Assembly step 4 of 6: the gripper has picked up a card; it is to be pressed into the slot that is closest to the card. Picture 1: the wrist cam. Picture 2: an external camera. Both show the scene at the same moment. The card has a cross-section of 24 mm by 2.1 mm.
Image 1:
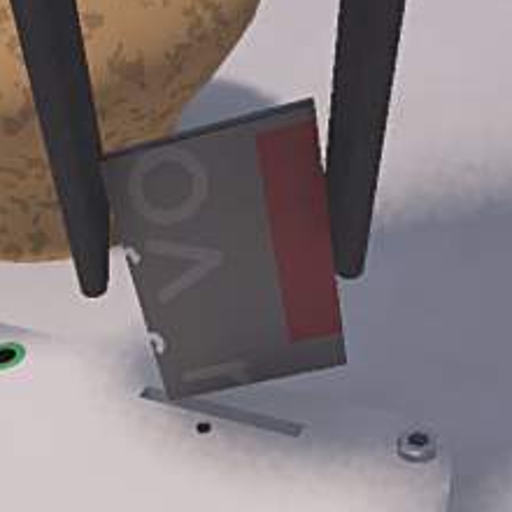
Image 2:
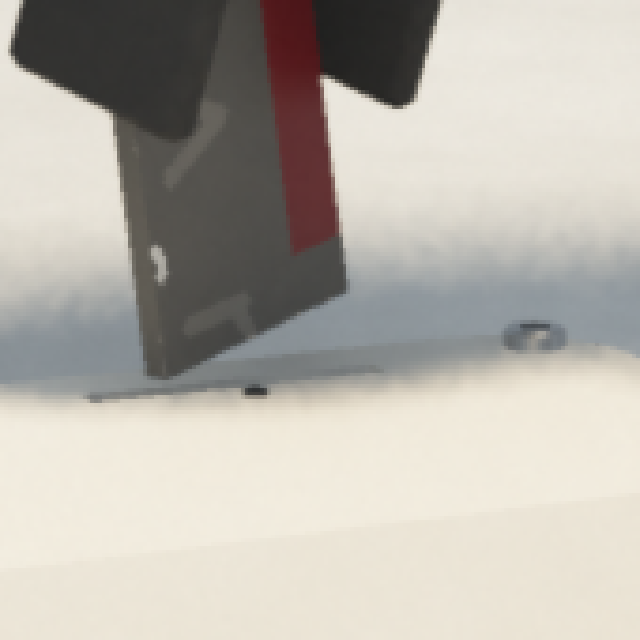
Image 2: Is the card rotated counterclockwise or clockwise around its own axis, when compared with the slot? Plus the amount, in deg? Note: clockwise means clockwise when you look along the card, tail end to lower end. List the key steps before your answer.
Across its lower end, its midline runs from [239, 333] to [260, 335]
Matched to the slot, that would run from [245, 331] to [255, 337]
So it's rolled about 30° counterclockwise
So: Counterclockwise, 30 degrees

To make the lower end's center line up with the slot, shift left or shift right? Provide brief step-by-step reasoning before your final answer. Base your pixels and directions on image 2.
Lower end at [250, 334], slot at [234, 383]
Gap along the axis ≈ 2.6 mm
Pushed straight in, it lands at [250, 366]
Its miss has a component of 16.4 px right
Scale that way ≈ 12.8 px/mm
Offset = 16.4 / 12.8 = 1.3 mm
So: Left

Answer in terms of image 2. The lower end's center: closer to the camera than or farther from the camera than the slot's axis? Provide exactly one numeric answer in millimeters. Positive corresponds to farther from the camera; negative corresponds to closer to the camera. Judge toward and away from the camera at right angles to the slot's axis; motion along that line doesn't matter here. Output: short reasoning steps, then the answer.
Image 2: lower end at [250, 334], slot at [234, 383]
Image 1: lower end at [255, 379], slot at [218, 410]
Let g be the gap along the axis, d the offset away from image 2's camera, and s the offset to the right in image 2
s ≈ 1.3 mm
In image 2 it looks 3.8 mm out along the axis: 0.97 g + 0.23 d = 3.8
In image 1 it looks 5.4 mm across the axis (right is positive): 0.83 d + 0.56 s = 5.4
Solving: g = 2.6 mm, d = 5.6 mm
So: 5.6

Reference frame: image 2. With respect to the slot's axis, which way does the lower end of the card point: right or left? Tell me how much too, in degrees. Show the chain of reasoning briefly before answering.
Lower end at [250, 334]
20 mm back along its center line: [218, 87]
If it were straight, that would be at [246, 83]
The difference has a component of 28.7 px left
At about 12.77 px/mm, that's 28.7 / 12.77 = 2.2 mm
Its tail end leans asin(2.2 / 20) = 6° that way, so its lower end points right
So: Right, 6 degrees

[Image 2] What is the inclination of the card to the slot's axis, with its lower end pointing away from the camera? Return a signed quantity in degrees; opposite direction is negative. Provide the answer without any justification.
3

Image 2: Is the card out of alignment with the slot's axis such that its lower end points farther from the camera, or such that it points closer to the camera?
Farther
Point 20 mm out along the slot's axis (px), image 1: [202, 273]
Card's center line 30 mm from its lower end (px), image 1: [207, 147]
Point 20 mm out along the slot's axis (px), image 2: [231, 128]
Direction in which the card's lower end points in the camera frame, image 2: [0.13, 0.98, 0.13]
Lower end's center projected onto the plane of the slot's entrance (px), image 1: [257, 395]

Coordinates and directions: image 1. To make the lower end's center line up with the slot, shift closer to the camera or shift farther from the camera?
Closer

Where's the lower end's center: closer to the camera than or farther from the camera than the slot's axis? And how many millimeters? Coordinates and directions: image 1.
Farther, 2.3 mm

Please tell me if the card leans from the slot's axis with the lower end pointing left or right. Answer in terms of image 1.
Right

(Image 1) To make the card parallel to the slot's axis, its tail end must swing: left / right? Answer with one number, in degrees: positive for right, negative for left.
6
